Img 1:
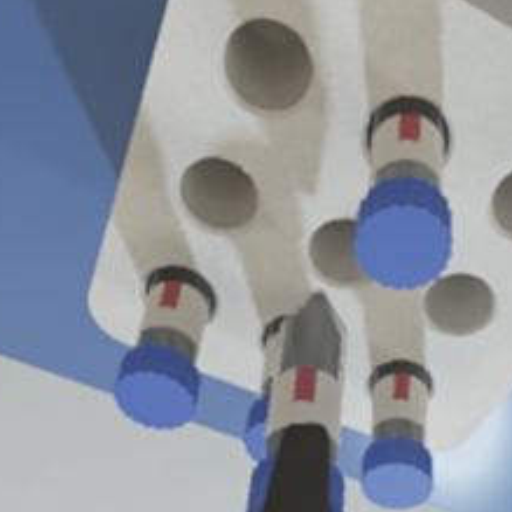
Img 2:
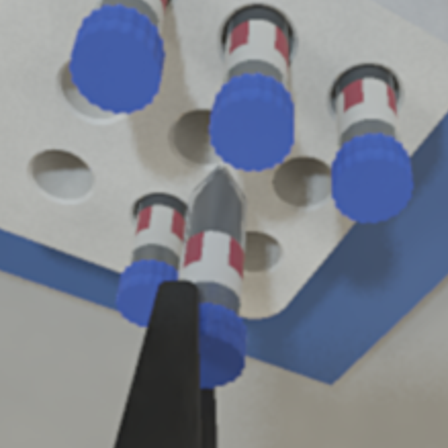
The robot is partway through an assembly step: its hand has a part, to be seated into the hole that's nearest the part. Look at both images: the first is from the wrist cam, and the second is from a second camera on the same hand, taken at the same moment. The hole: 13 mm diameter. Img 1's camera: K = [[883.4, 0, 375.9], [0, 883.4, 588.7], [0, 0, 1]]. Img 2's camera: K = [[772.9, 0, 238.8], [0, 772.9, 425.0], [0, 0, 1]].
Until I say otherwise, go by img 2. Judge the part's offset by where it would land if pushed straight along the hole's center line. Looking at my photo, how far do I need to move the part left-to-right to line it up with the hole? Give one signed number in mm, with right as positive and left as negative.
-3.9 mm
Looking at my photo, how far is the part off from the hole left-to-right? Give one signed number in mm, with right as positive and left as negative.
+3.9 mm
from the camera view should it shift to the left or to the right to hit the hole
to the left
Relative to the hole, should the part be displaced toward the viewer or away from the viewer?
Away from the viewer
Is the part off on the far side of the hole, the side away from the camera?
No
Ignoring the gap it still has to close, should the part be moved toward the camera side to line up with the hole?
No
